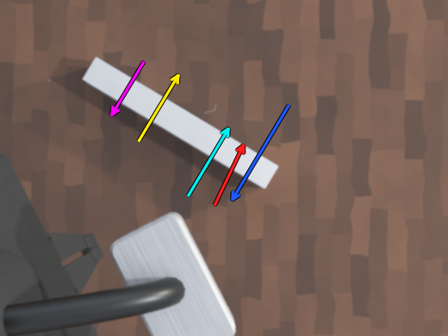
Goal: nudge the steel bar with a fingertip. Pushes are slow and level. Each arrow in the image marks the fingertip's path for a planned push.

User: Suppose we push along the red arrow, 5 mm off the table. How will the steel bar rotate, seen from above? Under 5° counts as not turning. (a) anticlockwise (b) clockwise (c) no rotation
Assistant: a
